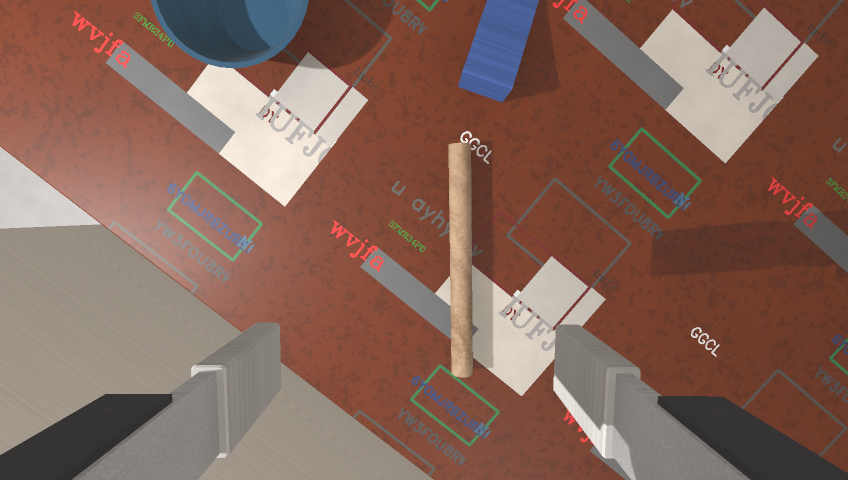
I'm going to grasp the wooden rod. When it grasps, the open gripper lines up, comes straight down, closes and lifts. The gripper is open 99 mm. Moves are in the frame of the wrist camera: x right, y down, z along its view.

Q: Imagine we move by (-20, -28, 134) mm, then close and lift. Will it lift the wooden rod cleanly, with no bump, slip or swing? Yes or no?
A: No
